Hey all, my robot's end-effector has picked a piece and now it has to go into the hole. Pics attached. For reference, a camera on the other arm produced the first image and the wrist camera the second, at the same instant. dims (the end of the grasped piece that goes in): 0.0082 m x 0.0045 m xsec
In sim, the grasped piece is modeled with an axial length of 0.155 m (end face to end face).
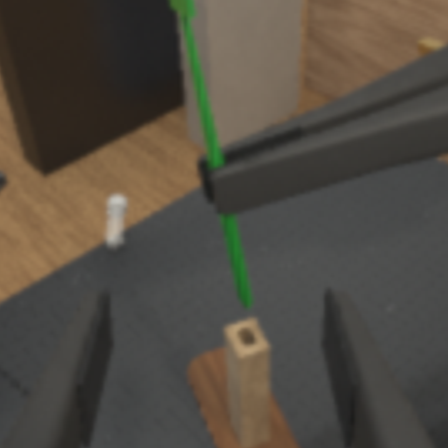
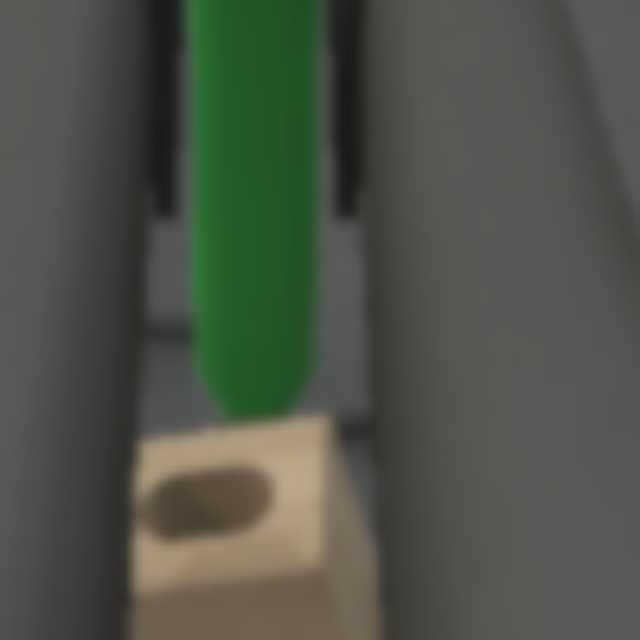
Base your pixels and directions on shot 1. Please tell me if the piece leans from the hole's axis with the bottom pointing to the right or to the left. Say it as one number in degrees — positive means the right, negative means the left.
8
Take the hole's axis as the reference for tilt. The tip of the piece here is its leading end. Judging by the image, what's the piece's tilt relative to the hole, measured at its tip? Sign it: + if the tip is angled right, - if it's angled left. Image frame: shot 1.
8°
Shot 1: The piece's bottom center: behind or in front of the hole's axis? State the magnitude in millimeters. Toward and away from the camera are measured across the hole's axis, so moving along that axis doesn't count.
Behind, 7.0 mm
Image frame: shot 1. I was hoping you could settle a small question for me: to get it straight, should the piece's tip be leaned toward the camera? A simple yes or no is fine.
No
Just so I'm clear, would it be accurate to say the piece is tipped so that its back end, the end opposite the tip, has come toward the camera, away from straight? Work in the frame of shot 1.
No
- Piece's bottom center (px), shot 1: (246,305)
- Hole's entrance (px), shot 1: (246,336)
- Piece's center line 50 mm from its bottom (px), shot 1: (223,197)
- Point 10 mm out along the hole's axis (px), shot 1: (246,321)
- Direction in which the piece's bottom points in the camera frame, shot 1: [0.19, 0.81, 0.55]
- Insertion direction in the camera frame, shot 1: [0.05, 0.70, 0.71]
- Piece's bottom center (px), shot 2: (255,408)
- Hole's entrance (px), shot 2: (207,502)
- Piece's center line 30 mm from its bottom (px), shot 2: (255,49)
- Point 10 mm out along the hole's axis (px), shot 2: (171,404)
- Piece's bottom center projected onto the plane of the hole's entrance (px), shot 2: (295,523)
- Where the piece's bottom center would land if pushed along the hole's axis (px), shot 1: (247,323)
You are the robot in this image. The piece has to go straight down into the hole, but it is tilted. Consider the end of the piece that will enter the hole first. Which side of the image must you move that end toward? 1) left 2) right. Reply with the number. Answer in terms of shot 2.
2
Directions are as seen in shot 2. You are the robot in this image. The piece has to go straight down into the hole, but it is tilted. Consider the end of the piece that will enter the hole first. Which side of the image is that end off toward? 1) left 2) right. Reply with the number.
1
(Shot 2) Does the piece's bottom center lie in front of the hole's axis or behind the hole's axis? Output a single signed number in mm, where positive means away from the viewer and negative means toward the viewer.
-4.6
